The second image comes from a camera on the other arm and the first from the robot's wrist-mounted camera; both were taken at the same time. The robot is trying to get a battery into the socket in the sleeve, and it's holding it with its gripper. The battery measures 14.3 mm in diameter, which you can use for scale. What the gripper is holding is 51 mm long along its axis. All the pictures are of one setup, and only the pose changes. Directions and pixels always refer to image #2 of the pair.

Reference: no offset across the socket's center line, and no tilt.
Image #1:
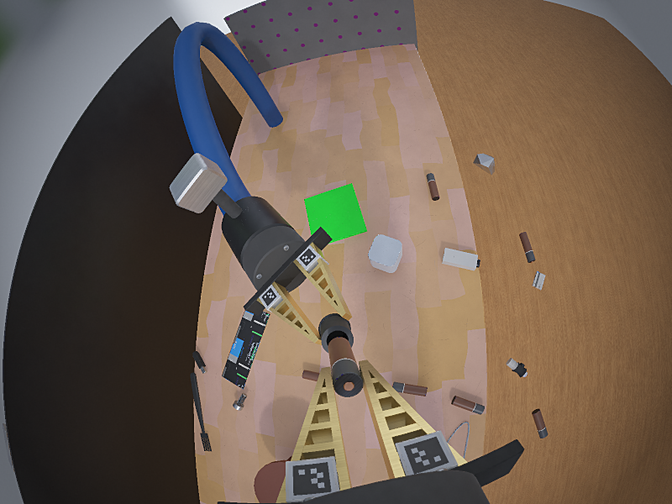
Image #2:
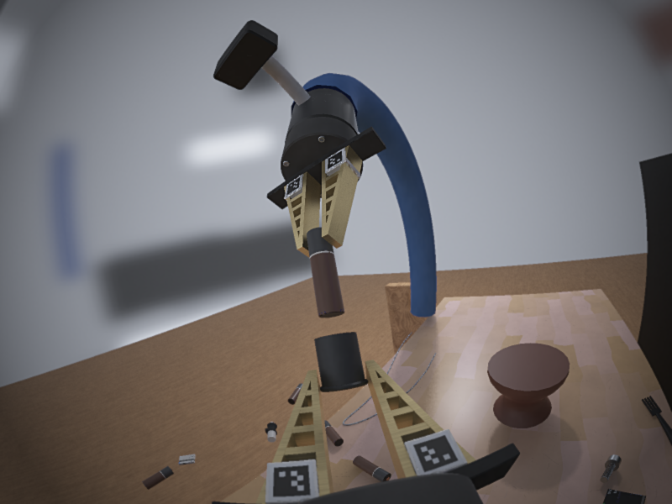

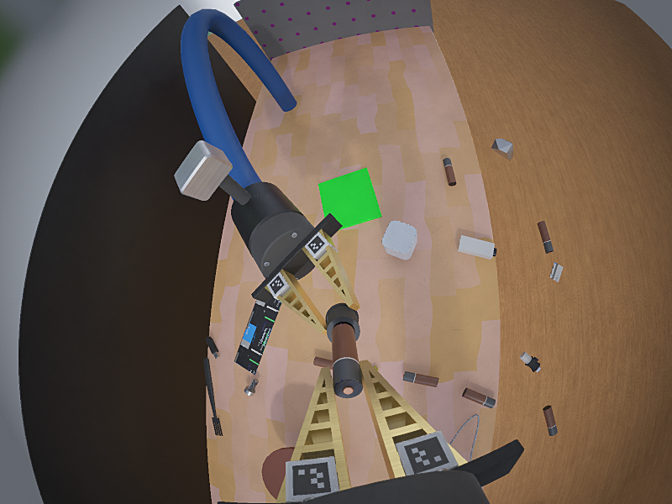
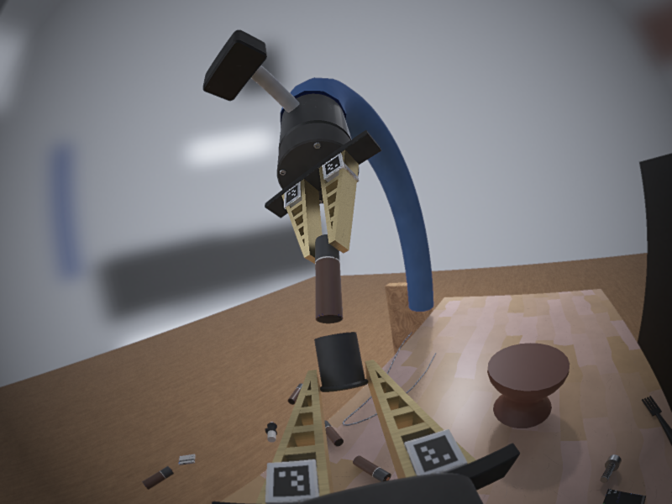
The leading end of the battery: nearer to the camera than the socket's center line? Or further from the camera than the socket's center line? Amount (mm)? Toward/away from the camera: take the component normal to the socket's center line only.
2.8 mm nearer

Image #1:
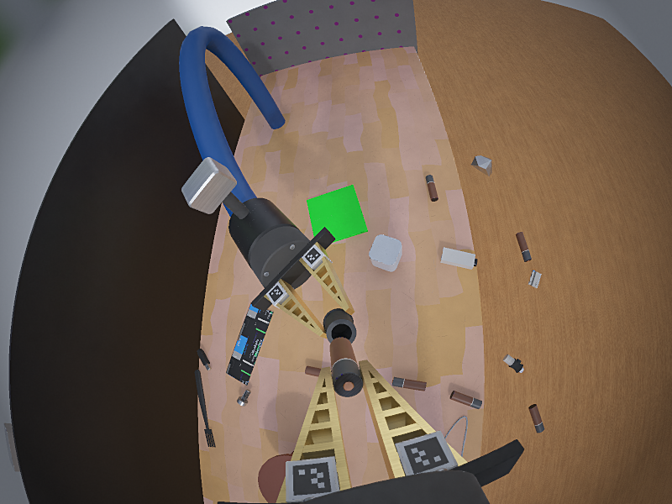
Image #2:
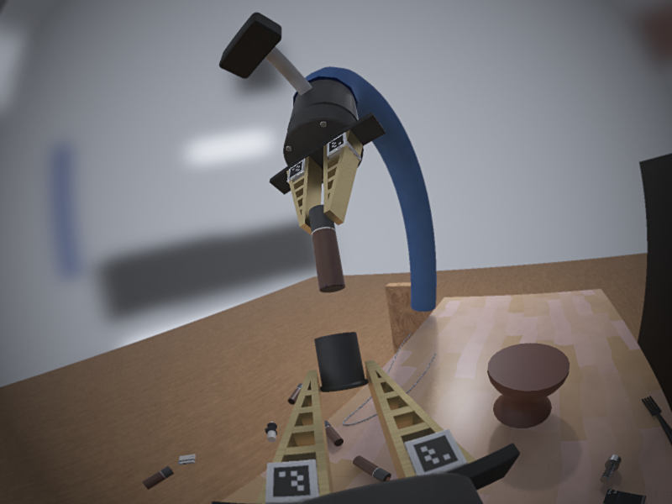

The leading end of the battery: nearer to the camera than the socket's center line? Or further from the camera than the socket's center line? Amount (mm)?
1.6 mm nearer

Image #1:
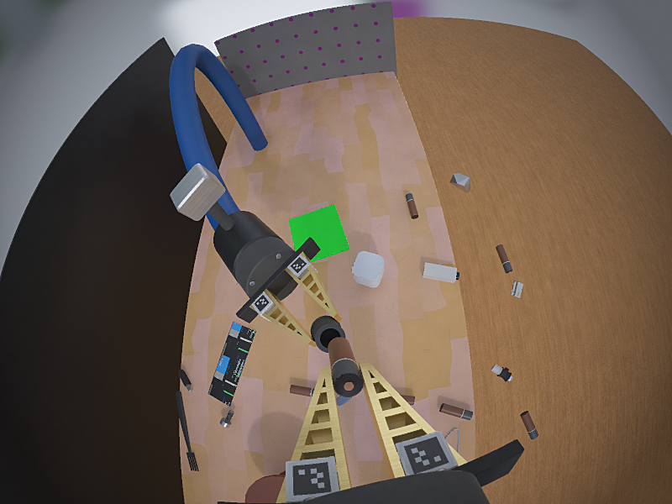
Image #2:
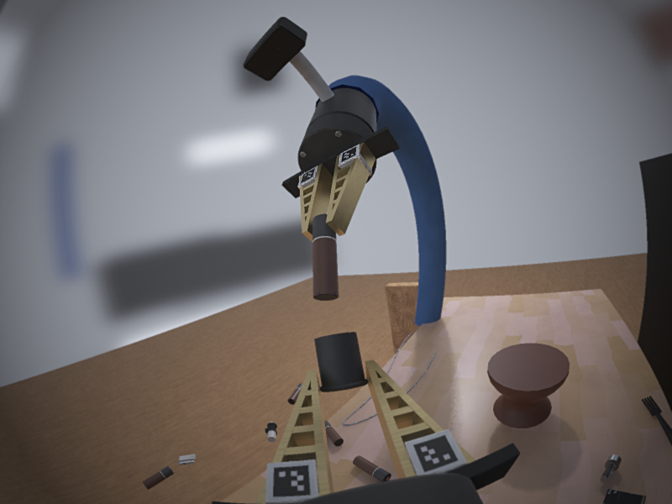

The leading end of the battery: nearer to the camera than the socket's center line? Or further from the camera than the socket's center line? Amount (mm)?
2.0 mm further

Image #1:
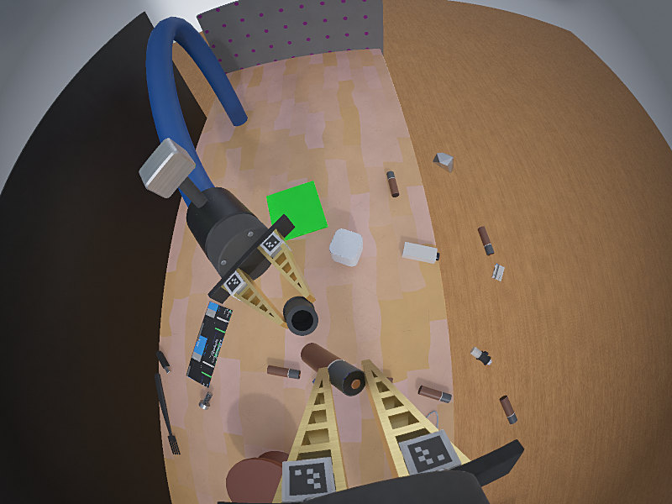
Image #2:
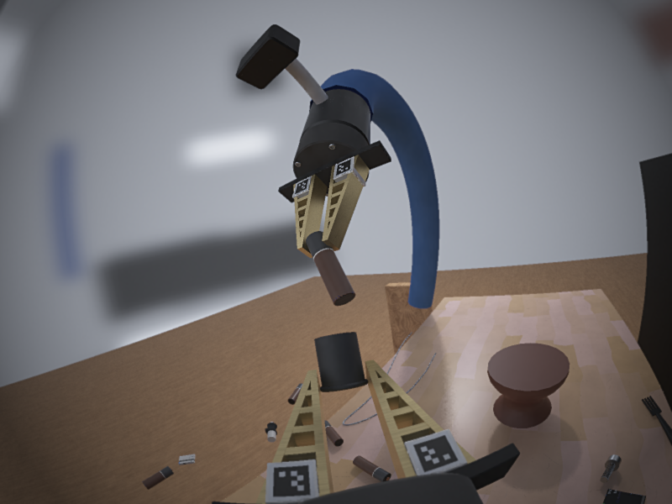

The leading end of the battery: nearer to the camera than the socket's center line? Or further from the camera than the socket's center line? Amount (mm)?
13.5 mm further

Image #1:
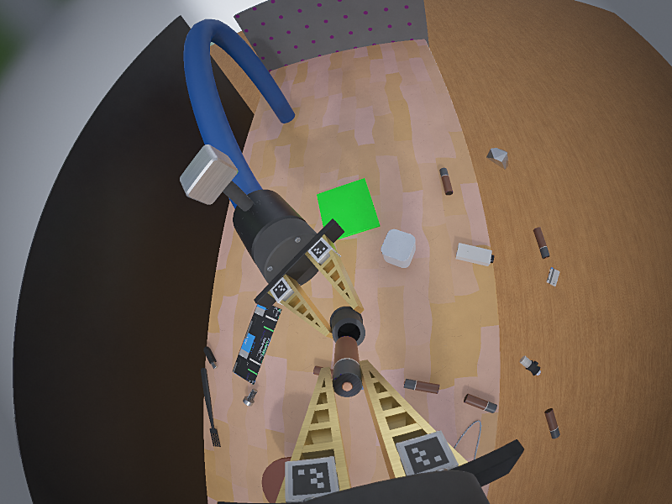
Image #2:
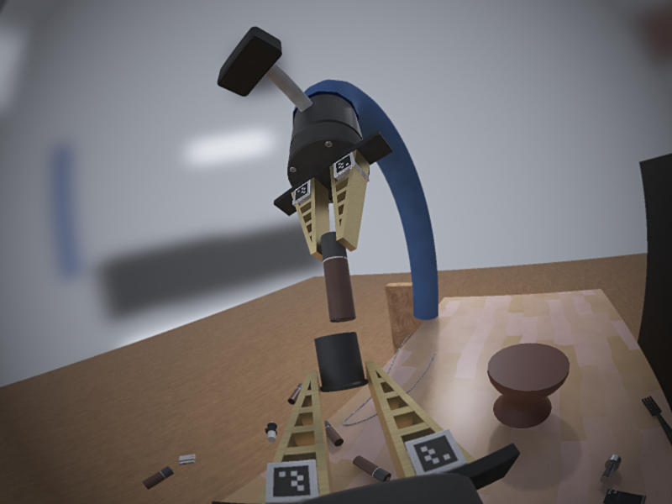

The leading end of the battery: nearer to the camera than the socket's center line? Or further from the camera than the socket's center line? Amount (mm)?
2.5 mm further
